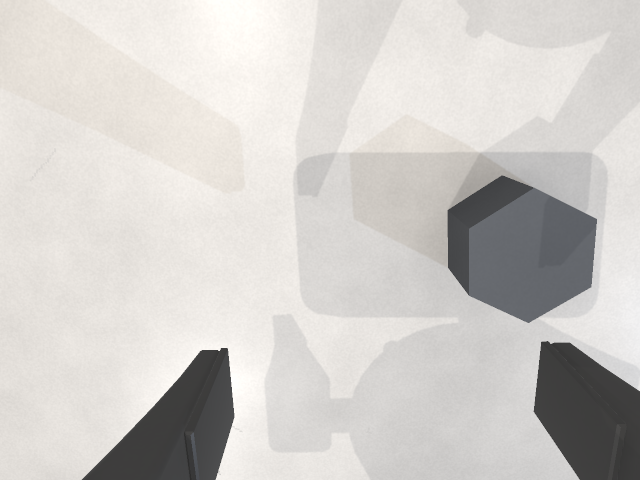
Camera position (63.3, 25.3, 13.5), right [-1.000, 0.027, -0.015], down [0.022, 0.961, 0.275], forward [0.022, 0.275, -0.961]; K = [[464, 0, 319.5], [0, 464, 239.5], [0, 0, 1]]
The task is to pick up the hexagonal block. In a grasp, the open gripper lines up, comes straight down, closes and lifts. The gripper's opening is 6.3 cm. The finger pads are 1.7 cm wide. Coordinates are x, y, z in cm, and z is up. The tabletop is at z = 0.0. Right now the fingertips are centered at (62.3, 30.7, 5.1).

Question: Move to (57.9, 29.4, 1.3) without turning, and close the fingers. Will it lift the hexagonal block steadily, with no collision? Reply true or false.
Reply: true

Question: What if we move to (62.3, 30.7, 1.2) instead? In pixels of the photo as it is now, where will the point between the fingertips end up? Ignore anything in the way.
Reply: (367, 303)

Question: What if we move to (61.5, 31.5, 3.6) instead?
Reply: (409, 371)

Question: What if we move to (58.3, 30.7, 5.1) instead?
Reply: (580, 376)

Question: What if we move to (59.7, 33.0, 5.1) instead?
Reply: (502, 469)
